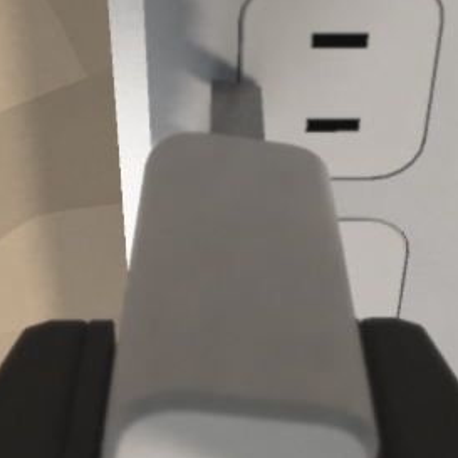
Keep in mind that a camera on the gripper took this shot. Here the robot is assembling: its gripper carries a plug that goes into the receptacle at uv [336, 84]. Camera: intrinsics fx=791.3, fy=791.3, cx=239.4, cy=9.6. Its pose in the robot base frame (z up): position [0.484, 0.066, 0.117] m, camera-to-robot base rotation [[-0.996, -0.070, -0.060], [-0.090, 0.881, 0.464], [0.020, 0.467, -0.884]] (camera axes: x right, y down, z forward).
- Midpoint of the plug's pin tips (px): (226, 126)
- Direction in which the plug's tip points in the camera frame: [-0.02, -0.46, 0.89]
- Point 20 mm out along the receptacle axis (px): (360, 189)

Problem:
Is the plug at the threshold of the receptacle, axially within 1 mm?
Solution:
Yes
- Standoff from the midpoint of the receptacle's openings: 0 mm
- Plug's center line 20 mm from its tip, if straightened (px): (227, 238)
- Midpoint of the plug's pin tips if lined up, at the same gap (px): (336, 84)
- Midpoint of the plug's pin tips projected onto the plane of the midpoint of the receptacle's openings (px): (226, 125)

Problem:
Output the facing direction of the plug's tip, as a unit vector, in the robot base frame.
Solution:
[0.00, 0.00, -1.00]

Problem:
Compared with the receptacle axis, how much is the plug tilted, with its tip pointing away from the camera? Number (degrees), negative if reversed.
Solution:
0.2

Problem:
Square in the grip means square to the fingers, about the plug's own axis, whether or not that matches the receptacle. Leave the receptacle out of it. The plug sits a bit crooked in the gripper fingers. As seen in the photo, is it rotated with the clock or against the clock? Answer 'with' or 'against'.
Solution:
with

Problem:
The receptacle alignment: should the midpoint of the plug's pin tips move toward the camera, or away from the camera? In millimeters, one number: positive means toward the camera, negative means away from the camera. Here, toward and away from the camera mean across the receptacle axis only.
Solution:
5

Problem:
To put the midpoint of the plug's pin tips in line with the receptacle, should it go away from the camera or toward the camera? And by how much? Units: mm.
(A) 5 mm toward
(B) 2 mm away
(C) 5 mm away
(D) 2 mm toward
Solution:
A

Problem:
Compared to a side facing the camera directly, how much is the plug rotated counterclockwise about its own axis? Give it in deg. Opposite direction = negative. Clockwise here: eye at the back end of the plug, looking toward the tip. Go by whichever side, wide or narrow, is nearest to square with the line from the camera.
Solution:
-10.1

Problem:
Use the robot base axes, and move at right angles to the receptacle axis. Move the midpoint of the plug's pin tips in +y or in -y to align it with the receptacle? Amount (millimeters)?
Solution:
7 mm -y

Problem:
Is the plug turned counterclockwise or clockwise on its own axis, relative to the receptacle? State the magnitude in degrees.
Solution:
9.7° clockwise

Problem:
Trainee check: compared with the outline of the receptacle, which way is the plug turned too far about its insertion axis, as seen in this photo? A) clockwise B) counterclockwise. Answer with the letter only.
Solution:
A

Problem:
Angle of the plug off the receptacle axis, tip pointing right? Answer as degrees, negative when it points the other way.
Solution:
0.2

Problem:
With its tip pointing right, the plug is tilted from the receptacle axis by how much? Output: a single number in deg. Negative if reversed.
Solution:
0.2
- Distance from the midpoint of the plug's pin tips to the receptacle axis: 15 mm
